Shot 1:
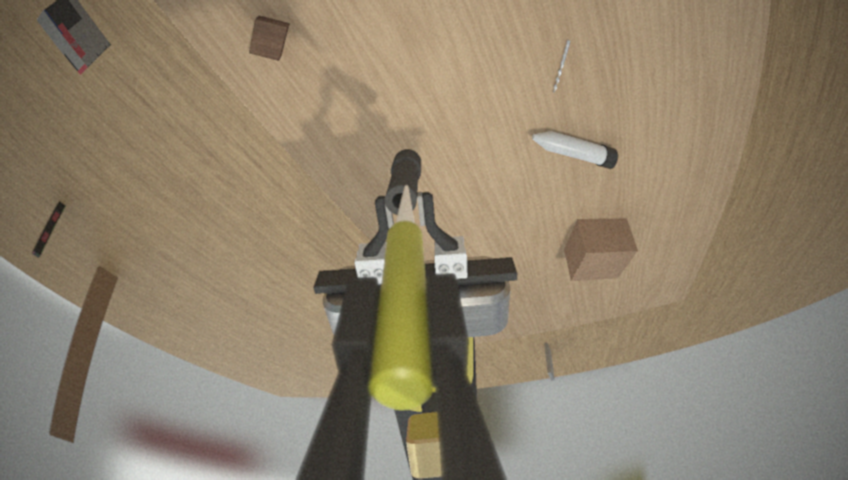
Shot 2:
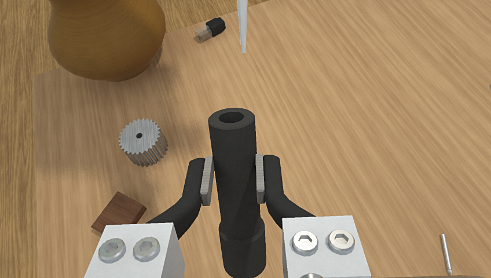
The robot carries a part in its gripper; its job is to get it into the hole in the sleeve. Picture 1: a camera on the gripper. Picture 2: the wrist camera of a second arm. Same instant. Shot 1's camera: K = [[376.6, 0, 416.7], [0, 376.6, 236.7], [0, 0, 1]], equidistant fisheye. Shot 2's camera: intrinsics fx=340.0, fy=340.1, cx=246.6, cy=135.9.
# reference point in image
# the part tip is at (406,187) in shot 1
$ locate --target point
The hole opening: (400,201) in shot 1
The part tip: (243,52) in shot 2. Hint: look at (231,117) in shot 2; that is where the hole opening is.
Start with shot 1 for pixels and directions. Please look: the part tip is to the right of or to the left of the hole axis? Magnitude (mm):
Right, 1.5 mm
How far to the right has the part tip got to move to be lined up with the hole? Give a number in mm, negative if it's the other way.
-1.5
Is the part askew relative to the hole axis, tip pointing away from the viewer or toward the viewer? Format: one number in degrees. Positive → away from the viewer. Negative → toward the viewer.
1
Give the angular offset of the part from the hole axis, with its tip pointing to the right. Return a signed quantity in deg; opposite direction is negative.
-2
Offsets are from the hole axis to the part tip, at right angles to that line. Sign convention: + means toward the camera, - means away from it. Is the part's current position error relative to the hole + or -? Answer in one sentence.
The error is +.
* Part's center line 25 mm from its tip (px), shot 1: (405,208)
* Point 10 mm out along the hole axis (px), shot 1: (399,209)
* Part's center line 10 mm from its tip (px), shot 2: (242,21)
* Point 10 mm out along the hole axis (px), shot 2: (228,88)
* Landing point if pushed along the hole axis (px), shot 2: (246,100)
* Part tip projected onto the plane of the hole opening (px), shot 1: (408,174)
